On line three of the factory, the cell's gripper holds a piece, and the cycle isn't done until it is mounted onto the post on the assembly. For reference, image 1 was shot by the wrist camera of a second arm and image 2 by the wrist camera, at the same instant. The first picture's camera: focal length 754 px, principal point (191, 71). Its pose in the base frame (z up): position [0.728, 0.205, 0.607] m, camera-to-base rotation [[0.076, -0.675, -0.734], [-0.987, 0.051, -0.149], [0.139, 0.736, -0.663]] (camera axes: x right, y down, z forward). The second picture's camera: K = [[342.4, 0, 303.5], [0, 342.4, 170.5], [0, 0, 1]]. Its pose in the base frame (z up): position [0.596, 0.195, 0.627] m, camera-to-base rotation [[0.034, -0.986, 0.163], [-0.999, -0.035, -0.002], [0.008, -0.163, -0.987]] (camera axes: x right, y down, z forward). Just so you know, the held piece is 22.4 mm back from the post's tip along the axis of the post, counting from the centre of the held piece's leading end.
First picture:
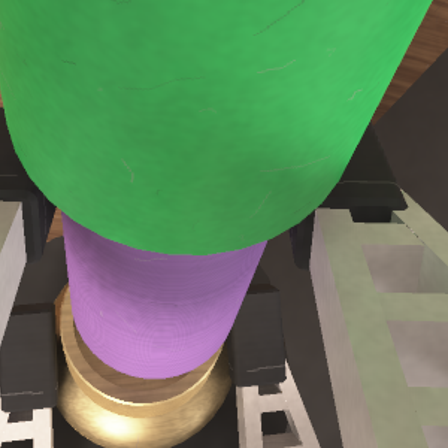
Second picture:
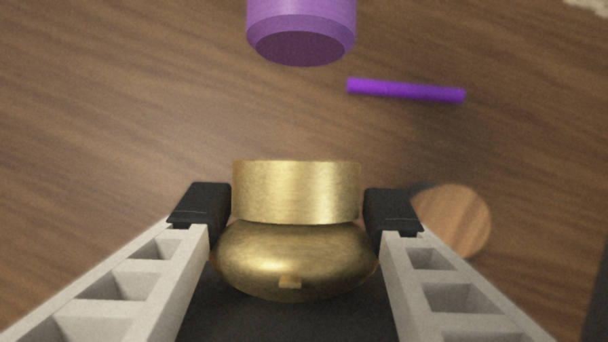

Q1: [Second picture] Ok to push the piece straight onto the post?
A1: No. Swing the piece's rear end 3.0 degrees toward the camera, pivoting on its leading end. Move the piece 5.0 mm toward the camera. Then guide it straight on.
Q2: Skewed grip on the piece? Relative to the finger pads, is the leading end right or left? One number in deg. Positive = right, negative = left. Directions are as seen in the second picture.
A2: -0.6
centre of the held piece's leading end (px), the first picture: (144, 315)
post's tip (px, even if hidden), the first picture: (154, 297)
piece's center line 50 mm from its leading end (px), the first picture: (136, 379)
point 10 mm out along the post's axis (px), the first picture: (150, 321)
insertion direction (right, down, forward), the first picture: [0.09, -0.59, -0.80]
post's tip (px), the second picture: (300, 51)
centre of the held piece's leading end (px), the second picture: (296, 161)
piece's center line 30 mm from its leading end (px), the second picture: (293, 300)
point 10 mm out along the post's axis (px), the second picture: (298, 99)
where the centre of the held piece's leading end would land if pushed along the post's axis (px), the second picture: (300, 60)
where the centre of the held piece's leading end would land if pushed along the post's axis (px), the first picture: (150, 262)
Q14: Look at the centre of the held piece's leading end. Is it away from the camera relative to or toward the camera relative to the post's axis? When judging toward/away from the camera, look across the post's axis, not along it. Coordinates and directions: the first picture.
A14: away
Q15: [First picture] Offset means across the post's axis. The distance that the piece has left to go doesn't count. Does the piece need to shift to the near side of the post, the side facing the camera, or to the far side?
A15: near
